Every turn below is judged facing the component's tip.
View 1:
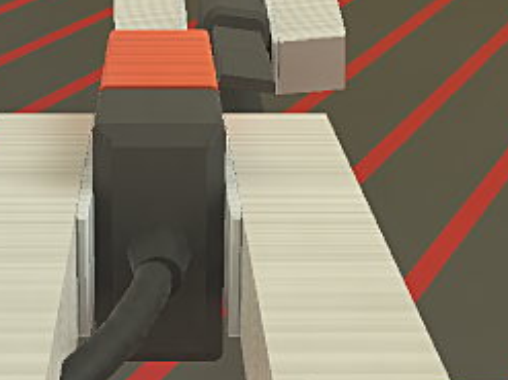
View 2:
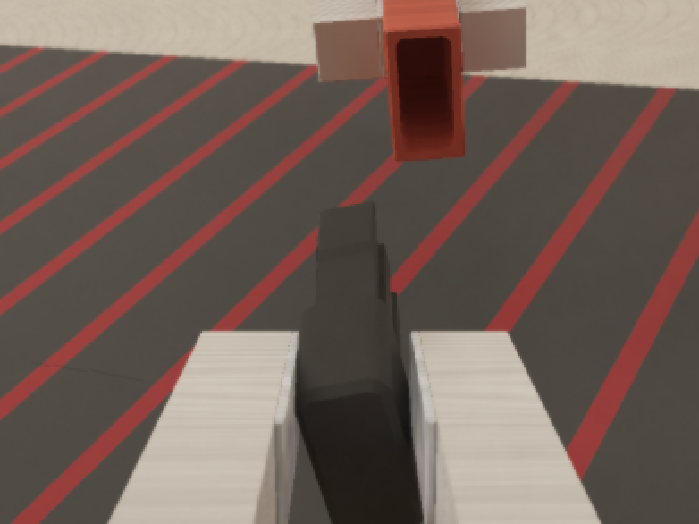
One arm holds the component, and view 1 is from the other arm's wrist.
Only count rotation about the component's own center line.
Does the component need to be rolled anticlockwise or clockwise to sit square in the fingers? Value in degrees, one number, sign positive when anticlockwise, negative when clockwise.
13
